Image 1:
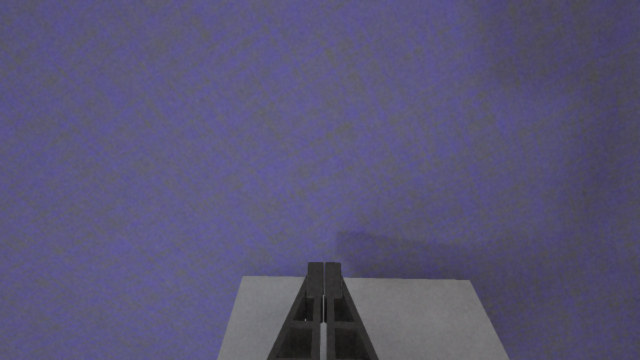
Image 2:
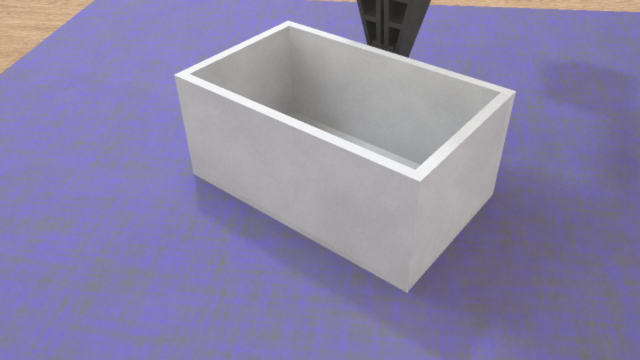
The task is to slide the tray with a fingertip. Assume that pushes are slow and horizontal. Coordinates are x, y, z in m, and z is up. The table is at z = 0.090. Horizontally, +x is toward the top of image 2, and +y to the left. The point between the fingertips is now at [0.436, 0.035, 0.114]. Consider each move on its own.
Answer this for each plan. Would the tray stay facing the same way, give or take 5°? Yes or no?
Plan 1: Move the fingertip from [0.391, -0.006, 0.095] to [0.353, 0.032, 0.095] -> No
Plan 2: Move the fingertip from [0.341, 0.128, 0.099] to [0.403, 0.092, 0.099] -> No
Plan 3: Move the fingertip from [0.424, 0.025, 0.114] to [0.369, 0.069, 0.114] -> Yes
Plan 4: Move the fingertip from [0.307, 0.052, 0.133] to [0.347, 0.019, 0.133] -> No
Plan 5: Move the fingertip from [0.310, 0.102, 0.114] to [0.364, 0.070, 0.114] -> Yes
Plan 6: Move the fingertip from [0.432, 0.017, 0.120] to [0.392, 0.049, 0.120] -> Yes
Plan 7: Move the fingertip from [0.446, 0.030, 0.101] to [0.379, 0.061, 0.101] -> Yes
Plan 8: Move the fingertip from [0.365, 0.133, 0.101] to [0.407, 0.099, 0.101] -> No
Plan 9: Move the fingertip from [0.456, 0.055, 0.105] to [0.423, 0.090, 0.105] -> No
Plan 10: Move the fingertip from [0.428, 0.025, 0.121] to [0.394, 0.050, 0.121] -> Yes
